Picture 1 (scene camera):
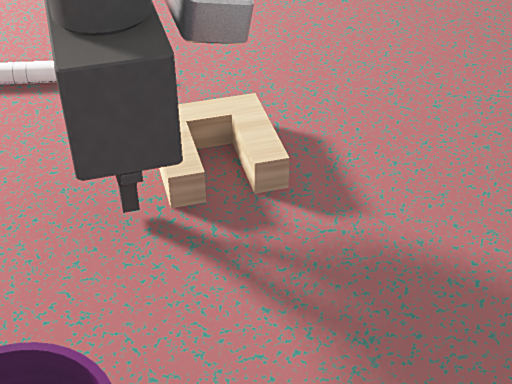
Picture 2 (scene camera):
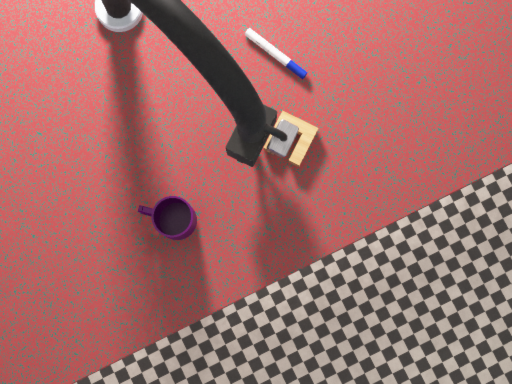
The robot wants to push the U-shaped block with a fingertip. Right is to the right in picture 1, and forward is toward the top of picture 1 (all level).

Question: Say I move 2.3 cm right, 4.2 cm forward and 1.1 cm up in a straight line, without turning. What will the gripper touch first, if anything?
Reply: The U-shaped block
